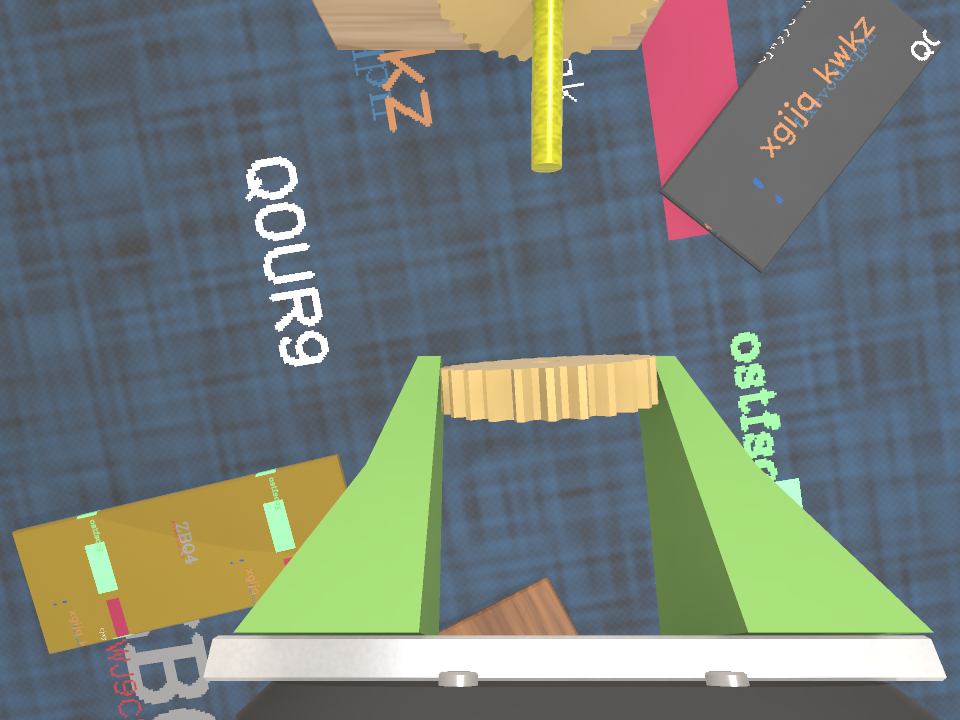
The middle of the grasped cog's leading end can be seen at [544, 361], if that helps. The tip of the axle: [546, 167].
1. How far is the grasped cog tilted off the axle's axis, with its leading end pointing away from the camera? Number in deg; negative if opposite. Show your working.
If it were straight, the grasped cog would be seen about 94° from end-on
It's seen about 93° from end-on
Its rear end leans 94 - 93 = 1° towards the camera, so its leading end points away from the camera
Final answer: +1
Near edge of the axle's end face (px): [546, 163]
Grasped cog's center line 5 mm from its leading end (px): [545, 384]
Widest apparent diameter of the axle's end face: 31 px
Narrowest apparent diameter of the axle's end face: 10 px
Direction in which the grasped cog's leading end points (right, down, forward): [-0.06, -1.00, -0.04]
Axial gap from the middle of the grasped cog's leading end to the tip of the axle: 41.0 mm
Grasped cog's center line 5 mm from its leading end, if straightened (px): [544, 384]
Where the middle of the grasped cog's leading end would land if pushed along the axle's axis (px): [546, 168]
